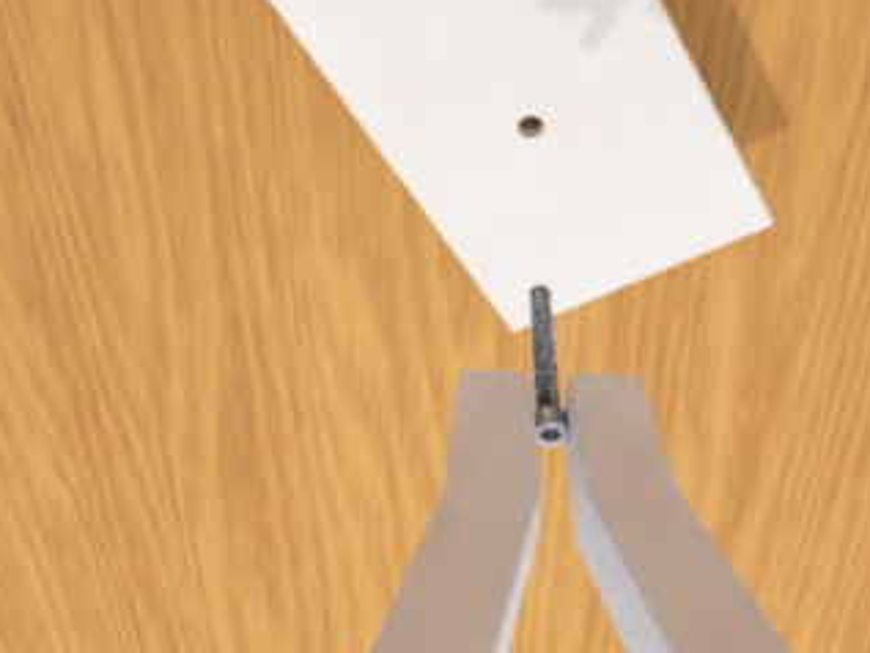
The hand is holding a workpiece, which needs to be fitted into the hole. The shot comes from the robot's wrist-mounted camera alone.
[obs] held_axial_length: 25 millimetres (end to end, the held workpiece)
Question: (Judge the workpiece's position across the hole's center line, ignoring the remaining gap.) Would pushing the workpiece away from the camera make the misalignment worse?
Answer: Yes
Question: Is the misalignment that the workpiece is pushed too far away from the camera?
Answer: Yes
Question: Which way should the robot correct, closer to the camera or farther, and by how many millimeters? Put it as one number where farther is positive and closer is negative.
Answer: -1.9 mm
